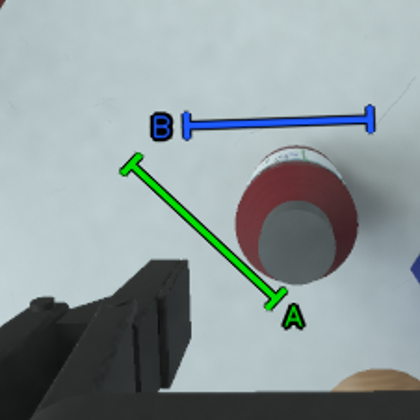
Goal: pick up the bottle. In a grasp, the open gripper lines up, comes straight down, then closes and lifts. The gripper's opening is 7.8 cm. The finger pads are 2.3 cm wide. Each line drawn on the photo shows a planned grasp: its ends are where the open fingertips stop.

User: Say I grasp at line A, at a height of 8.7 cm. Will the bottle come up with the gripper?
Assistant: No
